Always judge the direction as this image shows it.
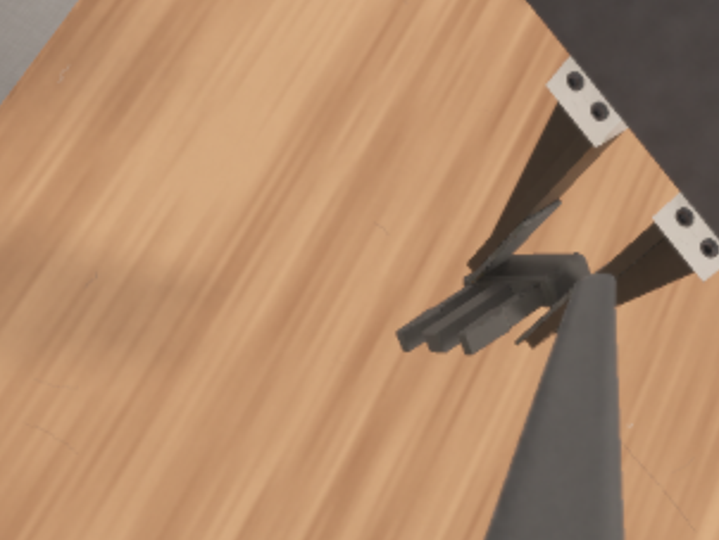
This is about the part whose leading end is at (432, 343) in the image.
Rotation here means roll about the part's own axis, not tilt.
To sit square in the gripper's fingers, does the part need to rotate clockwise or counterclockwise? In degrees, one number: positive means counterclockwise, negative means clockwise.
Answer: 29
